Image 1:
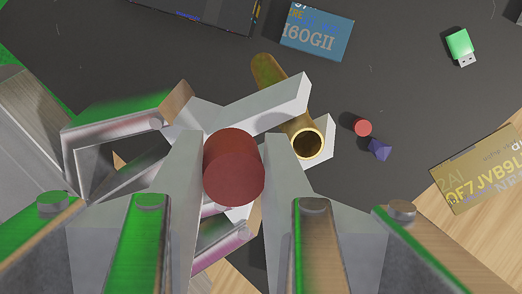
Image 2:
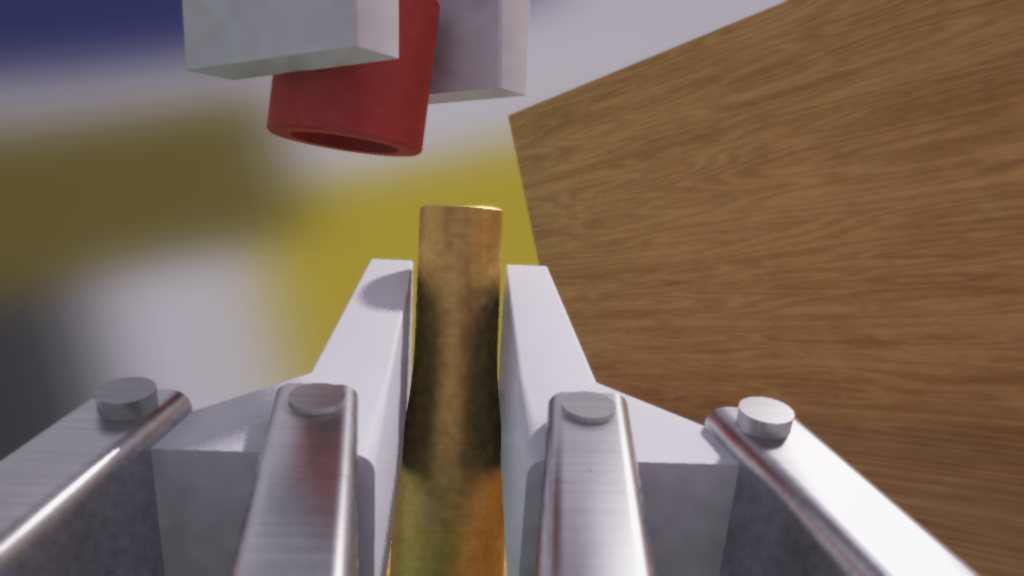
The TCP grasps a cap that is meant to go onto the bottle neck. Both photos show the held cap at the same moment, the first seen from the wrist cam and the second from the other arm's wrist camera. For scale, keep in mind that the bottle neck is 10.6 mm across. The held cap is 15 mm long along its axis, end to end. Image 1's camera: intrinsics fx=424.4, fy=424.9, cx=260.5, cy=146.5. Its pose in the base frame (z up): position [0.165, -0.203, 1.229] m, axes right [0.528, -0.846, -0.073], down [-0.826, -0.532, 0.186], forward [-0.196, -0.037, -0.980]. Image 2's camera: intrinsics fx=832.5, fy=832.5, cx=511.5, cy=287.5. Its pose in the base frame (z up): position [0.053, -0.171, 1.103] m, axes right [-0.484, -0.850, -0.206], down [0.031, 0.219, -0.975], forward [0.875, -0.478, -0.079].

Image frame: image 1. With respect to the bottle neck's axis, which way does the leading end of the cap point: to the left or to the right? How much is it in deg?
left, 1°
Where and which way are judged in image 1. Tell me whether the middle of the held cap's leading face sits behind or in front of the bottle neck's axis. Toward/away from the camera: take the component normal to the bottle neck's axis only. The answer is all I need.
in front
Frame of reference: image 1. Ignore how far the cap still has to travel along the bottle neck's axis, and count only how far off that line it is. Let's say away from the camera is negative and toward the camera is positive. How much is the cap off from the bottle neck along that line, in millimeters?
+6.7 mm
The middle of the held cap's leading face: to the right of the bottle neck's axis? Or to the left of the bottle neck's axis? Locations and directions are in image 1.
left
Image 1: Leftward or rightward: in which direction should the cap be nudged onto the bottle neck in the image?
Rightward
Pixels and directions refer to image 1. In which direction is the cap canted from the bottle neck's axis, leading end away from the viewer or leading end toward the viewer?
toward
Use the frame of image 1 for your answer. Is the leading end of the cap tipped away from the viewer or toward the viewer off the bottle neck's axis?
toward
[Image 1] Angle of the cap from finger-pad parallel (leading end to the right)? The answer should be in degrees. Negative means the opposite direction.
-5
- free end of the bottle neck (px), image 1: (307, 144)
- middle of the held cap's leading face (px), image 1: (230, 153)
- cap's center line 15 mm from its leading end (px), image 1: (234, 180)
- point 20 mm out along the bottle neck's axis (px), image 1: (323, 172)
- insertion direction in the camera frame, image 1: [-0.10, -0.37, 0.93]
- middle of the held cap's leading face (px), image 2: (345, 143)
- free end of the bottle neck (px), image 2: (461, 208)
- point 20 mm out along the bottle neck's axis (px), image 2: (468, 50)
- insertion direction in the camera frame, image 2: [-0.04, 1.00, 0.02]
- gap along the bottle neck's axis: 4.7 mm
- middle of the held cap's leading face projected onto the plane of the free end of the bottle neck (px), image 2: (343, 189)
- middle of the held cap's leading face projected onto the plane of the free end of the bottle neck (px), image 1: (229, 146)
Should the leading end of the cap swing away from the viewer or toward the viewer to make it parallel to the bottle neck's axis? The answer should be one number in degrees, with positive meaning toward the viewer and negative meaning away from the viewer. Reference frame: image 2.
1
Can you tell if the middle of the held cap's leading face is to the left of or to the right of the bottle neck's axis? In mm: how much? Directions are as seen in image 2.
left, 13.4 mm
